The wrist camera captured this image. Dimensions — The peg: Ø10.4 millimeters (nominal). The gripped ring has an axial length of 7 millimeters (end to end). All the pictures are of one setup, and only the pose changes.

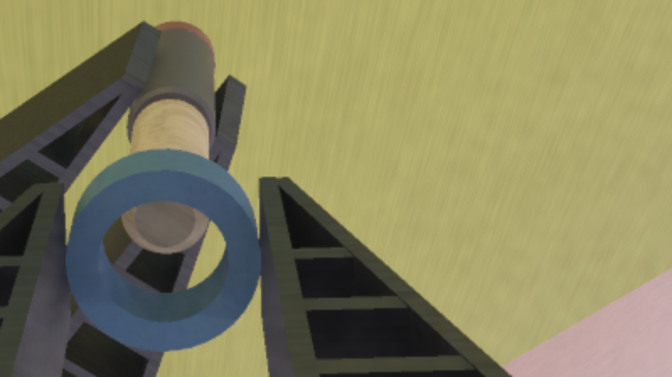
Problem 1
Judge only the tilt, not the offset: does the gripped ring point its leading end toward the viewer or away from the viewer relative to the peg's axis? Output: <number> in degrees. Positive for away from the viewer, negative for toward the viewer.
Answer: +2
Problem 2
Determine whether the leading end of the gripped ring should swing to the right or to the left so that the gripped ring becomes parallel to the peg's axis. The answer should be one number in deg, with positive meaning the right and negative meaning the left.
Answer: +1
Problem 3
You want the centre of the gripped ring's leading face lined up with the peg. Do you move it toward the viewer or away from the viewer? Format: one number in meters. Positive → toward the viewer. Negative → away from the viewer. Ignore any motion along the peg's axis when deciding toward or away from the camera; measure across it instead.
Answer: +0.002
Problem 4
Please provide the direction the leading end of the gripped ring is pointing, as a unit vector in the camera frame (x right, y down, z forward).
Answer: [0.00, -0.19, 0.98]

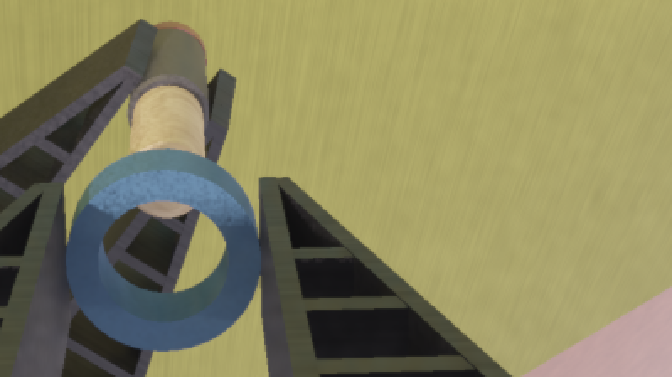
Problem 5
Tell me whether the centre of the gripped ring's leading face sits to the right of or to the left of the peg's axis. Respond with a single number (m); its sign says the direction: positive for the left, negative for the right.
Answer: 0.000
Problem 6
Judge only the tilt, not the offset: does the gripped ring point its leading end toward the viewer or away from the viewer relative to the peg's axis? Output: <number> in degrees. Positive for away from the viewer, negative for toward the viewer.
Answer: 0
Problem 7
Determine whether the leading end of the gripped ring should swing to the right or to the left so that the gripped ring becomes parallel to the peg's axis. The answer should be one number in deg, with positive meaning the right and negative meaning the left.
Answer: 0
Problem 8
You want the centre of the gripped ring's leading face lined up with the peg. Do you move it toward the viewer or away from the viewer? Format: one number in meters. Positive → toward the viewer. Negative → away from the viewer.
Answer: 0.000
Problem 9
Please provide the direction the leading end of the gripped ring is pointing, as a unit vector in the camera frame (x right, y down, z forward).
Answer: [0.00, -0.19, 0.98]

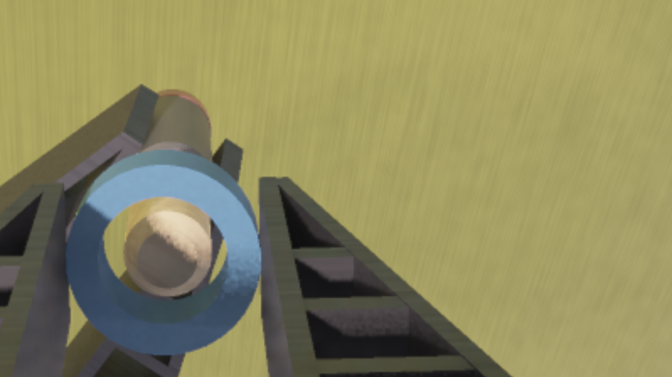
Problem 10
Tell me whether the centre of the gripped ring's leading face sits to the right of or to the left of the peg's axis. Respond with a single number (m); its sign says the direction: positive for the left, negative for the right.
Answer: 0.000
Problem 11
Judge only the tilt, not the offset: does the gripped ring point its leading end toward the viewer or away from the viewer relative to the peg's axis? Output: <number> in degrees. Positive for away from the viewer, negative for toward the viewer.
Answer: +2
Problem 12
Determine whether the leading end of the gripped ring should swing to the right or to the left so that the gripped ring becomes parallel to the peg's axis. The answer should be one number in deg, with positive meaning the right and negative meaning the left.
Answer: -2
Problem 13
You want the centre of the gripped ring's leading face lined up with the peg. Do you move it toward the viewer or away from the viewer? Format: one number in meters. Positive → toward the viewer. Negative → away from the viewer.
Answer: -0.003
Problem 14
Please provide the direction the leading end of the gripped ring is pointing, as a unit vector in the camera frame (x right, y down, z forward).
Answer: [0.04, -0.08, 1.00]

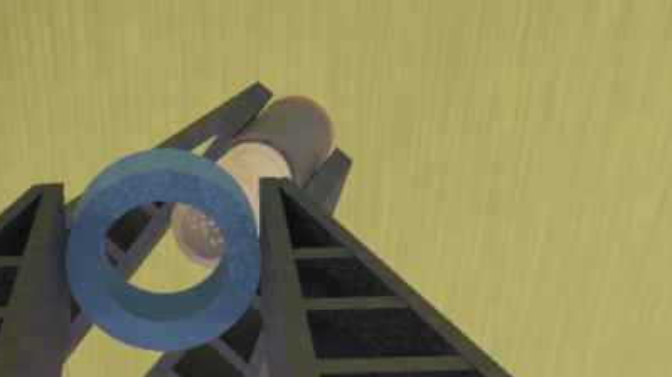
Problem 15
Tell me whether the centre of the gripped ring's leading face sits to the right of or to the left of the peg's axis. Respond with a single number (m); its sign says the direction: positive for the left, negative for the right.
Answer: +0.004
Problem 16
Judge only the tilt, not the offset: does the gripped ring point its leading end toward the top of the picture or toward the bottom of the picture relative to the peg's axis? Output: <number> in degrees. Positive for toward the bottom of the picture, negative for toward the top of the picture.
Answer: -9
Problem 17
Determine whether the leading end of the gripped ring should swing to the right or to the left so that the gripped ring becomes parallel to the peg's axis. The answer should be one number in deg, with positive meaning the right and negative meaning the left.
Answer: +16
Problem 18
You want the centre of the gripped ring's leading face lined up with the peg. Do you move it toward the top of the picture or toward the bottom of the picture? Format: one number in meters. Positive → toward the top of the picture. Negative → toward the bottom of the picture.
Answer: 0.000
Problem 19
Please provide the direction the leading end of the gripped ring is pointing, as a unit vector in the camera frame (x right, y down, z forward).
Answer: [0.00, -0.19, 0.98]

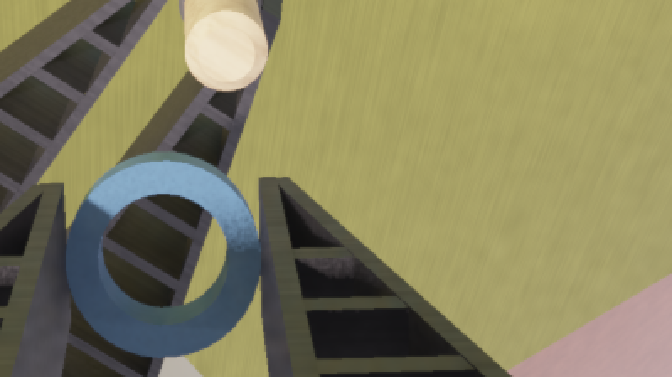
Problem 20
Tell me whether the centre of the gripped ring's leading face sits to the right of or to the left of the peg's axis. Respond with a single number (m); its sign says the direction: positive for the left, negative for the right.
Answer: +0.008
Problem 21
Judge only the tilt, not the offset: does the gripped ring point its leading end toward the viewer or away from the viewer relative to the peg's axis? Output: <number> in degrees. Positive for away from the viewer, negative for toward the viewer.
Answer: +13
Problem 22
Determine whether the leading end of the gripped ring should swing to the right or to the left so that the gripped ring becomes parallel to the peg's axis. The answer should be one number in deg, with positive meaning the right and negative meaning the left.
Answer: +1
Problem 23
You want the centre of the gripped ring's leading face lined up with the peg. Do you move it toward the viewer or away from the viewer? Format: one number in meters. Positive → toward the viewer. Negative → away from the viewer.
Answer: +0.018
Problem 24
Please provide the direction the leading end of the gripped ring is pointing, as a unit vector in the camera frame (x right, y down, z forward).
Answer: [0.00, 0.03, 1.00]

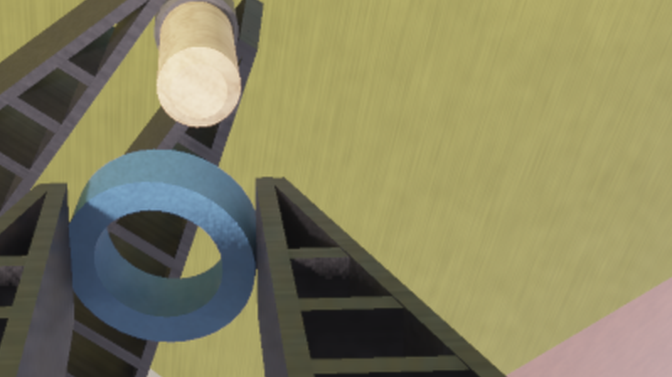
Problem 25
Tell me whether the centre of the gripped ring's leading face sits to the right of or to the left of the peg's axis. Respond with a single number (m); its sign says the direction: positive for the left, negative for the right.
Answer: +0.004
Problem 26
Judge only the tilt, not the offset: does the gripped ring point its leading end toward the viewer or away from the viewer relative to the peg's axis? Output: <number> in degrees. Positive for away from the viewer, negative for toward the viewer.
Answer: -12
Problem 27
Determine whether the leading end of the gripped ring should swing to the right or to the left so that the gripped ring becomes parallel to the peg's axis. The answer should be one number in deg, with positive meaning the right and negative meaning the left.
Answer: -8
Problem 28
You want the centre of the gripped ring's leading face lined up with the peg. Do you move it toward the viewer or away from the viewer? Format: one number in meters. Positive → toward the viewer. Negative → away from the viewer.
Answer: +0.012
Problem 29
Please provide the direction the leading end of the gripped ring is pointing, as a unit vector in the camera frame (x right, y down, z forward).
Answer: [0.15, -0.38, 0.91]
